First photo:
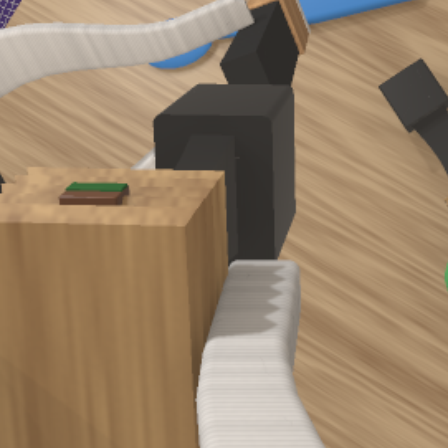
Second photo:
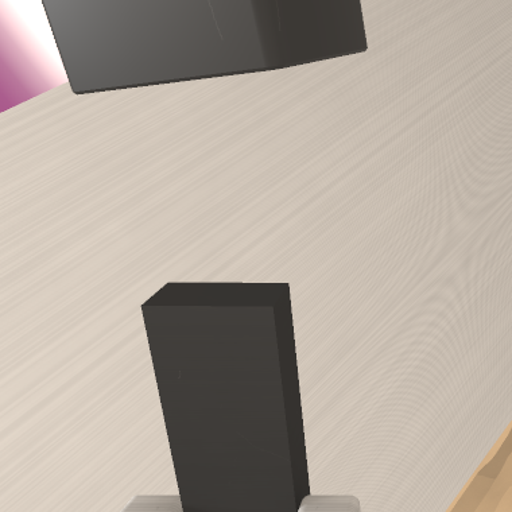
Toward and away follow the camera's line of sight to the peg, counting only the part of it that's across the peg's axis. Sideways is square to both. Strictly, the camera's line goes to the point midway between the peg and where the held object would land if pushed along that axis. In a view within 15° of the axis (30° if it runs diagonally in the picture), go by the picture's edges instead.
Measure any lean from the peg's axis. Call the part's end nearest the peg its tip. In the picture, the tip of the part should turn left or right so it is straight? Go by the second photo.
left
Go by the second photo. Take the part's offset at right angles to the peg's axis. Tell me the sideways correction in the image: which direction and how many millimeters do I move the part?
Left, 4.0 mm
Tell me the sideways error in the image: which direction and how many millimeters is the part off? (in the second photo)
Right, 4.0 mm
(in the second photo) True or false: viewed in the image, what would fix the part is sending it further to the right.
False
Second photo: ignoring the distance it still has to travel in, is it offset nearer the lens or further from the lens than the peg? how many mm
nearer the lens, 1.3 mm
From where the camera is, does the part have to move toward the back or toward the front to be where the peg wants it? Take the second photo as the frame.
back
